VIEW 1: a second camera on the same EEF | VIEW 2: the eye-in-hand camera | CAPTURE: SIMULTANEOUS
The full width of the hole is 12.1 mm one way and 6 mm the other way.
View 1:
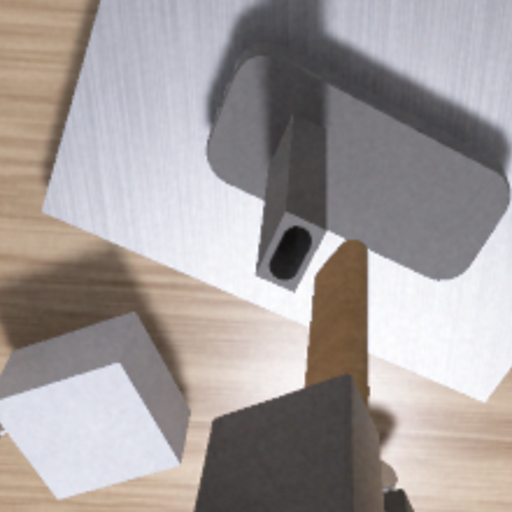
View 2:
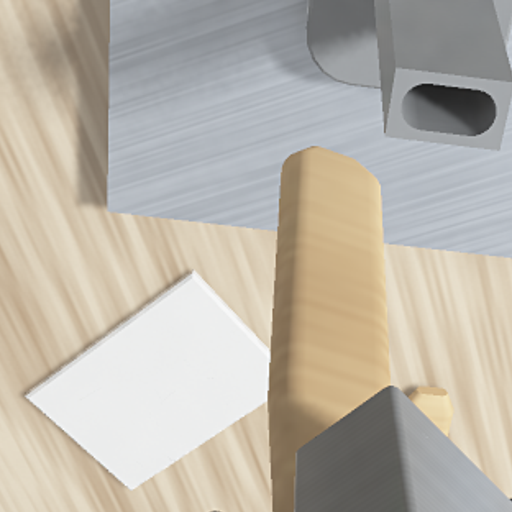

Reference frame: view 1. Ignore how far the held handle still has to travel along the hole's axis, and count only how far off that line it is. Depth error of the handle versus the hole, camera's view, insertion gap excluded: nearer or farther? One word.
nearer
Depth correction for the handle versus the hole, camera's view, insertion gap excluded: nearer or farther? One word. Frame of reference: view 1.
farther
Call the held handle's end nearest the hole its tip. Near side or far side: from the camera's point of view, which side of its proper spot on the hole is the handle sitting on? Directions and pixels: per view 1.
Near side
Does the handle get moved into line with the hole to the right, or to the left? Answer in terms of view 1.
left
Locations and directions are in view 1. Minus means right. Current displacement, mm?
-9.2 mm
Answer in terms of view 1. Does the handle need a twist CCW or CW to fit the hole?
It needs a 13° twist CCW.
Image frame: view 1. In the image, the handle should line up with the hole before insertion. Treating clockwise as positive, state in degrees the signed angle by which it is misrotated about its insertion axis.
+13°
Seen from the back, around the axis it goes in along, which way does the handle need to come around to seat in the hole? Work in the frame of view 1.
Counterclockwise
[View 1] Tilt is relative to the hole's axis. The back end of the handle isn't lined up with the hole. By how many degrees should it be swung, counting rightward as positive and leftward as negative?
+2°
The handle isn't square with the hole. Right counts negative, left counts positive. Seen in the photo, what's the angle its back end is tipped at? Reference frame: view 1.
2°
